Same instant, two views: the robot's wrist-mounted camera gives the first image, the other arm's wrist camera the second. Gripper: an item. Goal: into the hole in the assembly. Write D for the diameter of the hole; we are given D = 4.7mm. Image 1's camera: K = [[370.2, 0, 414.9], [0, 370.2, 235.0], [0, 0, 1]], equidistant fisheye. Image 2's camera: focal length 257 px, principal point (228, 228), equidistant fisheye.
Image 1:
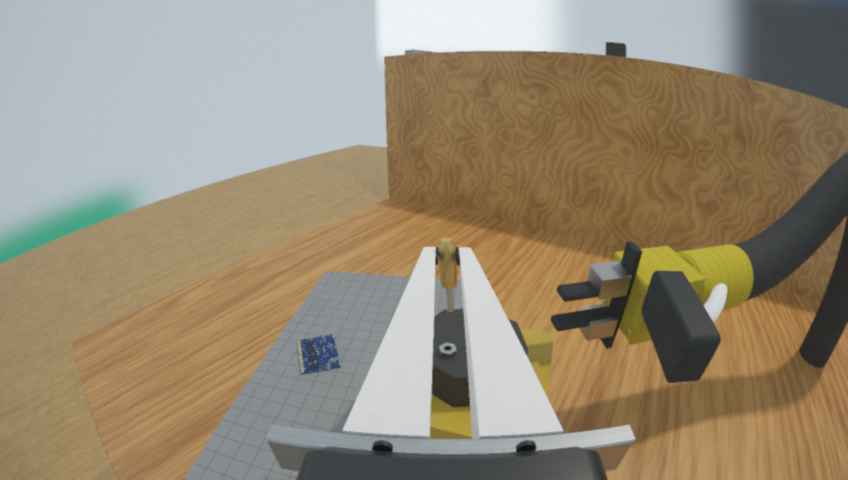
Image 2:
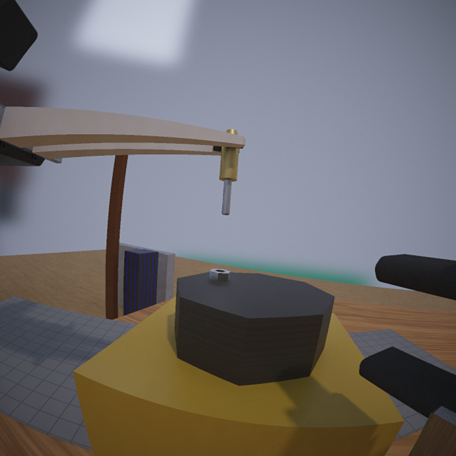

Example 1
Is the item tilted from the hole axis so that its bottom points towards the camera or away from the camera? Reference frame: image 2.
Towards
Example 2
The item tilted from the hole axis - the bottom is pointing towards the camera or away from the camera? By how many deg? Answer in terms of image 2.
Towards, 4.4°
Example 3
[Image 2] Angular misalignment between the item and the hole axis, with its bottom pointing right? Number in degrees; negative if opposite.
+1.4
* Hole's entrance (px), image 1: (447, 348)
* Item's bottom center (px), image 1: (450, 310)
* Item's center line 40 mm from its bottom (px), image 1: (446, 248)
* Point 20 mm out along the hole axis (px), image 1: (448, 322)
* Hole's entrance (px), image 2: (220, 271)
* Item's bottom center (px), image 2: (225, 214)
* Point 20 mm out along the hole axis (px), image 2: (223, 231)
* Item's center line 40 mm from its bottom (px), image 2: (230, 139)
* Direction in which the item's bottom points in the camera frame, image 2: [-0.07, 1.00, -0.04]
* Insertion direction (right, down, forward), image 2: [-0.09, 0.99, 0.03]
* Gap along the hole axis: 28.5 mm
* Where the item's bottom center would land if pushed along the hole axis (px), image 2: (220, 271)
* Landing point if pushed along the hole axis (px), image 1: (449, 348)
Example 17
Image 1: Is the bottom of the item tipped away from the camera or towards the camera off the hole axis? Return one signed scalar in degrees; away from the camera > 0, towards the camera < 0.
+1.0
